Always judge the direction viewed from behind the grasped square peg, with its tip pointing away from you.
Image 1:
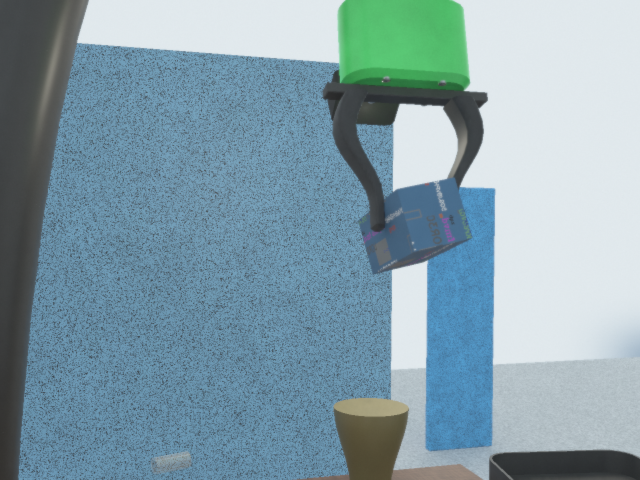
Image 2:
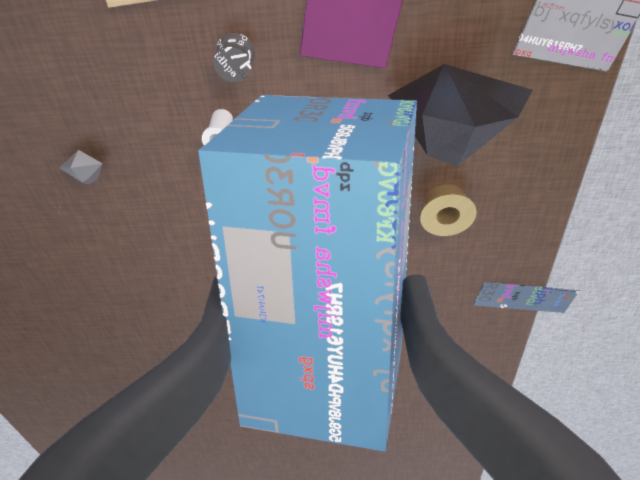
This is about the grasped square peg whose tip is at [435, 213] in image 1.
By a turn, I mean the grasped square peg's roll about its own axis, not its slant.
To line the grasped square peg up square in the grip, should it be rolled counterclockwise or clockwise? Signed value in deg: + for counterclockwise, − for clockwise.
13
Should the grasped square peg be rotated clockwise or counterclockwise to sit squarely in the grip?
Counterclockwise
